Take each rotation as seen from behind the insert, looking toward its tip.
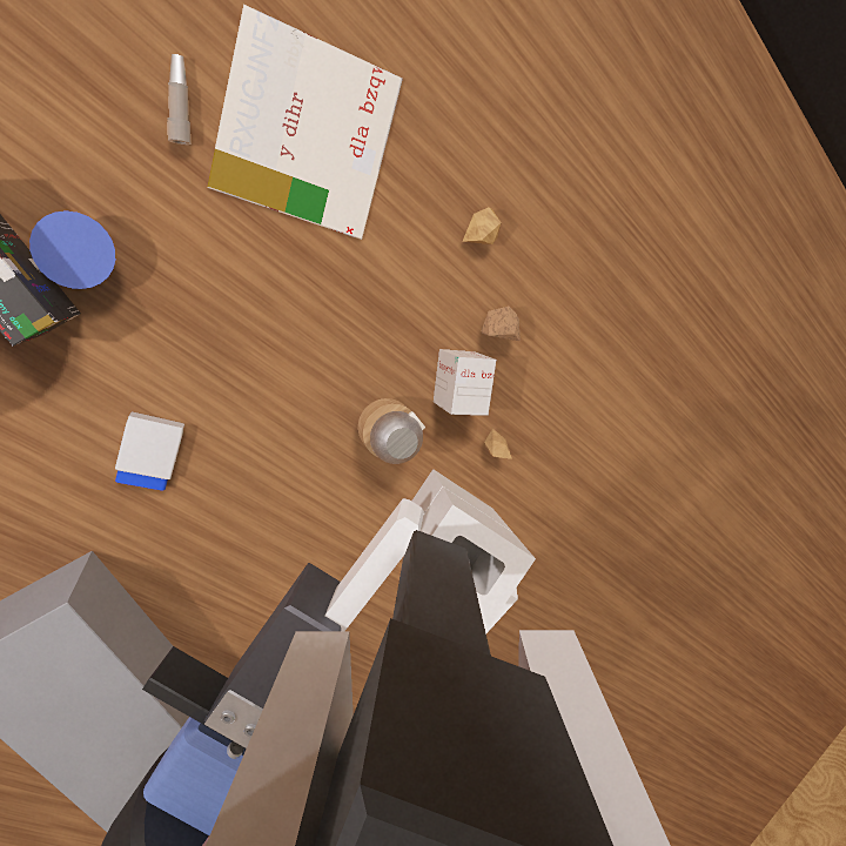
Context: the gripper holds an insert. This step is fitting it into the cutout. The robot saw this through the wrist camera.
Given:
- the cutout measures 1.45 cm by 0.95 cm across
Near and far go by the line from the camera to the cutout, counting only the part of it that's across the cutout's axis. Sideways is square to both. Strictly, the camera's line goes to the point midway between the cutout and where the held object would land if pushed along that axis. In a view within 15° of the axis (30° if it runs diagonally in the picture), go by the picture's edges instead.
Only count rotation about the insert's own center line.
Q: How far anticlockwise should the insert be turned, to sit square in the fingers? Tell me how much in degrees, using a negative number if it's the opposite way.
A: 21
